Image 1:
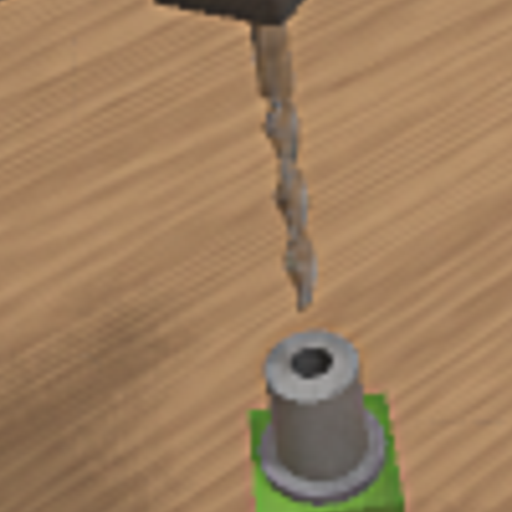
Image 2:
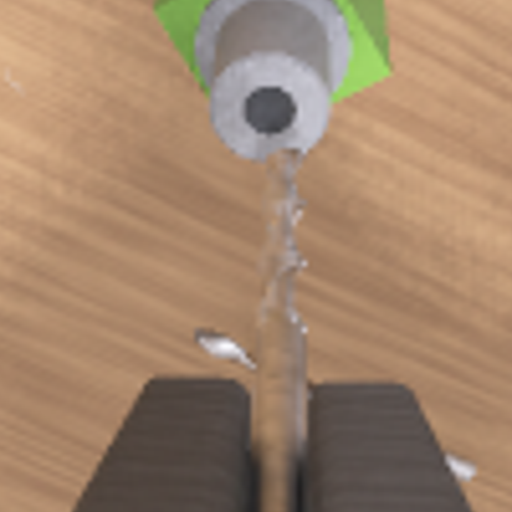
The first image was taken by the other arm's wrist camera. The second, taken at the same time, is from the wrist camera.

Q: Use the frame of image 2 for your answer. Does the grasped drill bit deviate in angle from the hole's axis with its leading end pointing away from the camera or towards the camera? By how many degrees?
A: 0 degrees
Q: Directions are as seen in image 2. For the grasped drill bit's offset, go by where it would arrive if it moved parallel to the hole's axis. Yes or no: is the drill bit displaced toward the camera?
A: Yes
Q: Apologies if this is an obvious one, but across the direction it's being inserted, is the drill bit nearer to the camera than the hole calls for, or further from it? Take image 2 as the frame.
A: nearer
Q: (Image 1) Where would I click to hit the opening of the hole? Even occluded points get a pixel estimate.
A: (311, 362)
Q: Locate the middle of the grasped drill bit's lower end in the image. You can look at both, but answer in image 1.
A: (304, 300)
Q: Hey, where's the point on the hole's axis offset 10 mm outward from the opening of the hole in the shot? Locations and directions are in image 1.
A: (302, 297)
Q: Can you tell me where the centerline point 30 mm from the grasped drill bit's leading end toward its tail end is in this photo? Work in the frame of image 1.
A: (275, 76)
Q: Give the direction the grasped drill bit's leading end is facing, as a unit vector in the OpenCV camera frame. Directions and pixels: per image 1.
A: [0.10, 0.83, 0.54]
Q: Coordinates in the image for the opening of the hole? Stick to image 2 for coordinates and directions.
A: (269, 110)
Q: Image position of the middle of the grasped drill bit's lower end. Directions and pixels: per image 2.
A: (286, 157)
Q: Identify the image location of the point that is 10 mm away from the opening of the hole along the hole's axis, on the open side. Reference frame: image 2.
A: (266, 161)
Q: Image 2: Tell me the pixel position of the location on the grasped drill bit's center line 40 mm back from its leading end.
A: (277, 439)
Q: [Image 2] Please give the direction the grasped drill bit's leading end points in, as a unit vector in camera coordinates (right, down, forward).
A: [-0.01, -0.38, 0.92]
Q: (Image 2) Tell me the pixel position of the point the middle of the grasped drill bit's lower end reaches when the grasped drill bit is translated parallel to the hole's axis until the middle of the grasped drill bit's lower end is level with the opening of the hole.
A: (288, 98)
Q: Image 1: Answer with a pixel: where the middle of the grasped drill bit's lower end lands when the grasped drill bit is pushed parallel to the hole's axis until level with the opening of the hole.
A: (314, 375)
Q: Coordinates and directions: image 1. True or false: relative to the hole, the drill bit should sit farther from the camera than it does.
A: True
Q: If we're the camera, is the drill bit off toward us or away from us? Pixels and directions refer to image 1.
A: toward us
